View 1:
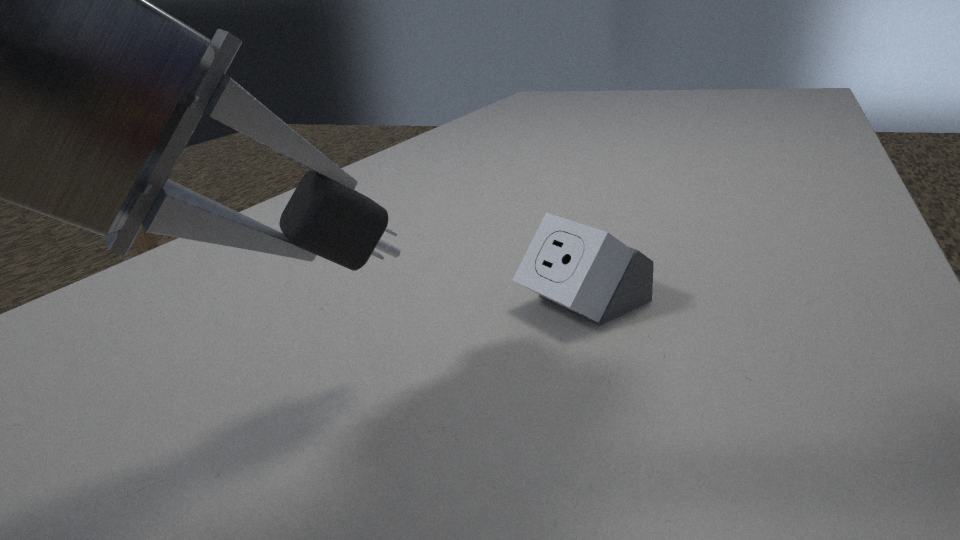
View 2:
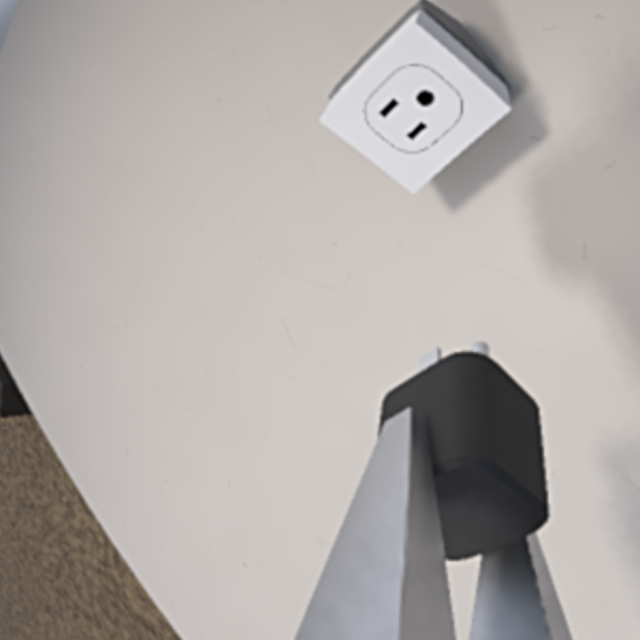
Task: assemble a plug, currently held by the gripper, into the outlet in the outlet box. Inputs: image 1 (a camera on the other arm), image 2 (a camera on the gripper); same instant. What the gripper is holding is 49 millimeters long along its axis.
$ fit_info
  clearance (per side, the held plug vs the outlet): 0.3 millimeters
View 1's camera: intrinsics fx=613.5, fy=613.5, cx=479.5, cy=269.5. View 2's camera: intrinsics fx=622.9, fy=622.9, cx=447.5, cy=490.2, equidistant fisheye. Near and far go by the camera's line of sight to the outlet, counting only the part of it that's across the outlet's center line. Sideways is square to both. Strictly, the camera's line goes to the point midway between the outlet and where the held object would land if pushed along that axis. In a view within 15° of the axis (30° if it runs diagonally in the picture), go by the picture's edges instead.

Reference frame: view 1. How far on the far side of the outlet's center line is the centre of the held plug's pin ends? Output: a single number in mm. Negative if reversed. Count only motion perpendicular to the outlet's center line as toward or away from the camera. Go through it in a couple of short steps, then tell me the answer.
View 1: leading end at (392, 248), outlet at (558, 256)
View 2: leading end at (461, 358), outlet at (413, 109)
Let g be the gap along the axis, d the offset away from view 1's camera, and s the offset downward in view 1
s ≈ 37.1 mm
In view 1 it looks 67.6 mm out along the axis: 0.69 g + 0.72 d - 0.06 s = 67.6
In view 2 it looks 24.0 mm across the axis (right is positive): -0.57 d + 0.82 s = 24.0
Solving: g = 89.4 mm, d = 11.3 mm
Final answer: +11.3
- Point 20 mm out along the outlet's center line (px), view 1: (536, 242)
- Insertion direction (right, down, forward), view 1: [0.67, 0.35, 0.65]
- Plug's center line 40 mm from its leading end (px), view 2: (460, 483)
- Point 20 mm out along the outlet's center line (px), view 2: (409, 129)
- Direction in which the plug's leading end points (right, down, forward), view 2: [0.02, -0.81, 0.59]
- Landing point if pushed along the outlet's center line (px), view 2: (462, 197)
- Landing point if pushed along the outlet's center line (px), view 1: (513, 307)
